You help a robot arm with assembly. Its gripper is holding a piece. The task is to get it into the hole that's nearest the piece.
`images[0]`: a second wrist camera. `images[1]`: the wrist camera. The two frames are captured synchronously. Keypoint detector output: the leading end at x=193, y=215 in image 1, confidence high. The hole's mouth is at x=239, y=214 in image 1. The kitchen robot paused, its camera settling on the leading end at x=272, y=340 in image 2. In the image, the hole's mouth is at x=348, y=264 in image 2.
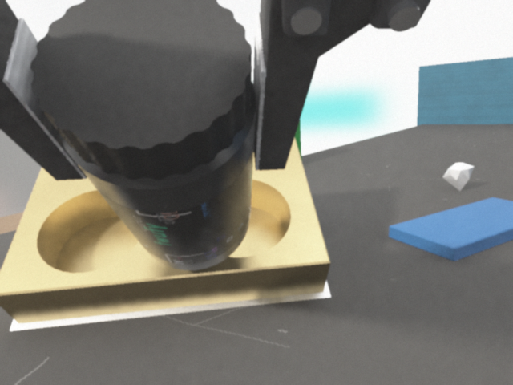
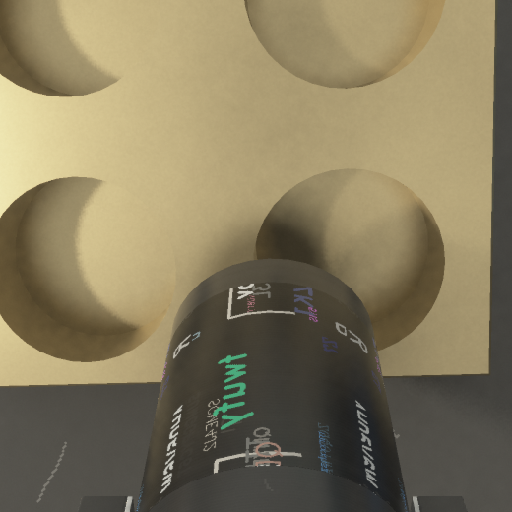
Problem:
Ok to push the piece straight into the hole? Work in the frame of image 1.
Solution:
Not yet. Tilt the piece's rear end 18 deg to the far side, pivoting on its leading end. Move the piece 0.0195 m right and 0.0121 m to the far side. Then guide it straight in.

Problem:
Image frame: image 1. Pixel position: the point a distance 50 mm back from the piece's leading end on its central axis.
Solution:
x=173, y=150

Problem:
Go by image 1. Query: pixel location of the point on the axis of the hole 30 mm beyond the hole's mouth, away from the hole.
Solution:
x=237, y=166

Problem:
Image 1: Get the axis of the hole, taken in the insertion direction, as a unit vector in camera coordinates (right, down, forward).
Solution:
[0.00, 0.69, 0.73]

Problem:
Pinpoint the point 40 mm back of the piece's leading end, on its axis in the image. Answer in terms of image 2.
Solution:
x=272, y=476

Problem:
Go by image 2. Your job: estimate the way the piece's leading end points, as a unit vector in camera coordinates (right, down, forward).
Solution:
[0.00, -0.47, 0.88]

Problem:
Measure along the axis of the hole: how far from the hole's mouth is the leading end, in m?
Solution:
0.0172 m

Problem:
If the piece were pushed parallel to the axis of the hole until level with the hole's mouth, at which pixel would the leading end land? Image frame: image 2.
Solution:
x=273, y=317

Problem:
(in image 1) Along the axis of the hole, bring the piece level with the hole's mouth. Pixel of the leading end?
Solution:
x=198, y=241
